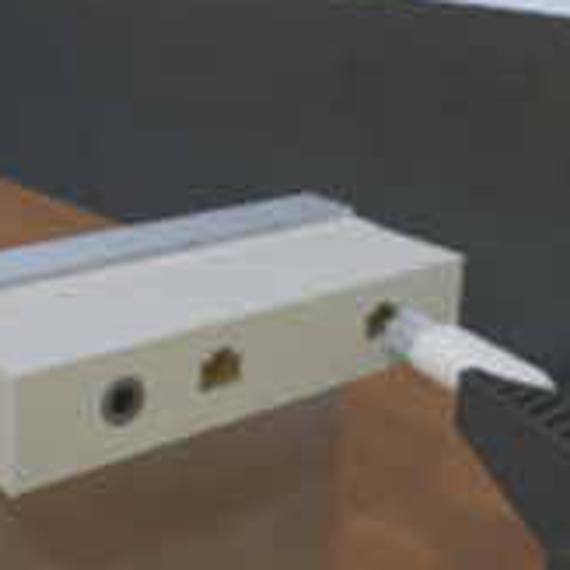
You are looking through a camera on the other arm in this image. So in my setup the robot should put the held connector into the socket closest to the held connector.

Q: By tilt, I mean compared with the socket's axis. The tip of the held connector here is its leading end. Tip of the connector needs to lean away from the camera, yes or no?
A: No
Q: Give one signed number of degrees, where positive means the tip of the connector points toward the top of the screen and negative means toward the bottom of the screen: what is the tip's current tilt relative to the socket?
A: 5
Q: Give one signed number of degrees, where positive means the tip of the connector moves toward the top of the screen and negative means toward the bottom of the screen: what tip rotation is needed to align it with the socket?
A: -5
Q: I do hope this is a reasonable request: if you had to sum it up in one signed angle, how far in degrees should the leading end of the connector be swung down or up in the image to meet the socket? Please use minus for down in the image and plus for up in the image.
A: -5°
